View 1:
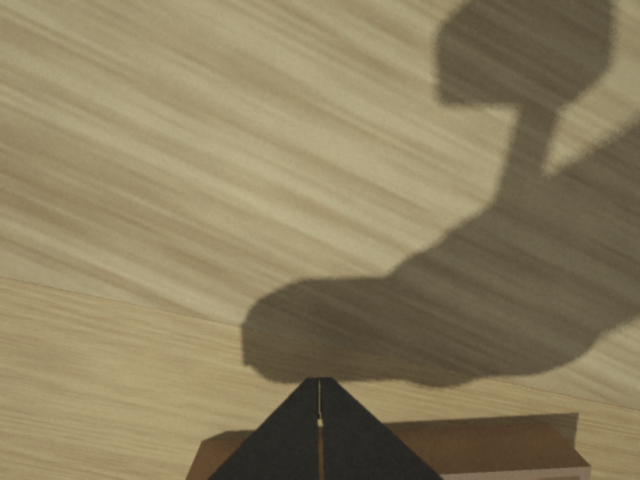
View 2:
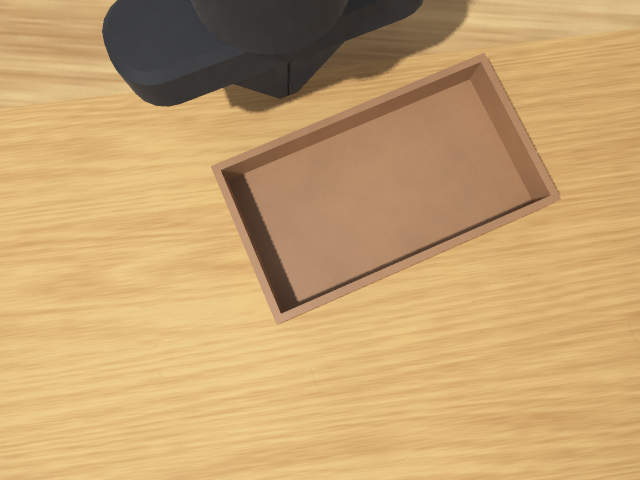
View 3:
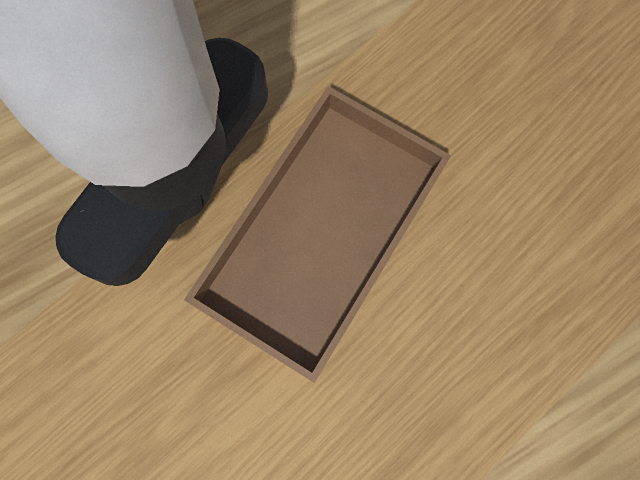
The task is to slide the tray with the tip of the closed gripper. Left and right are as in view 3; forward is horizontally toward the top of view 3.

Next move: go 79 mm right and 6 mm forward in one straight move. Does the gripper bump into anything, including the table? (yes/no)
yes
